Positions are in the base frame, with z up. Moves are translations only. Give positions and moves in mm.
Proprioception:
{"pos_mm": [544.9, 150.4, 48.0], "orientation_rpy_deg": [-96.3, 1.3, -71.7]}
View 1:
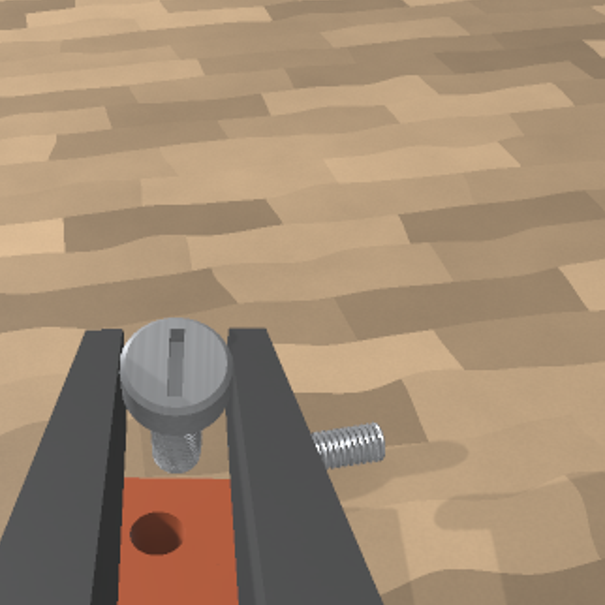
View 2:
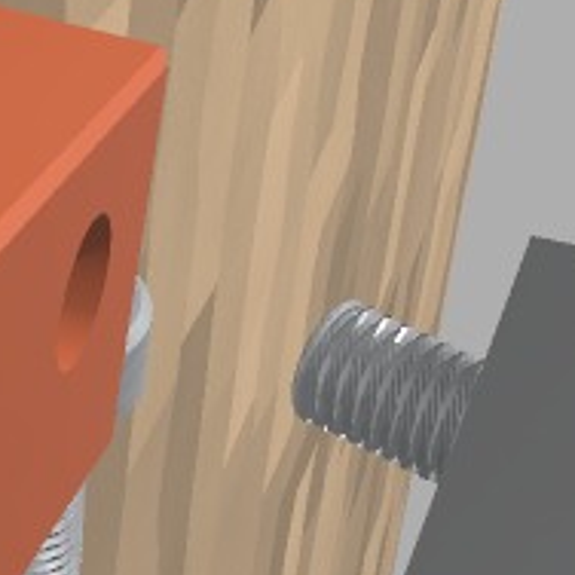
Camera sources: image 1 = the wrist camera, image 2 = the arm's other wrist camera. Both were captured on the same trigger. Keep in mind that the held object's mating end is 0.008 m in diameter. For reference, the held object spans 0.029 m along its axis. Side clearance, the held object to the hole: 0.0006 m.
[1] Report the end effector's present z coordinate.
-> 48.0 mm

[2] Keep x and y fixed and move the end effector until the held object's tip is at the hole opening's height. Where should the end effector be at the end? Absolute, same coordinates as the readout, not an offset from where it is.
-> [544.9, 150.4, 34.6]
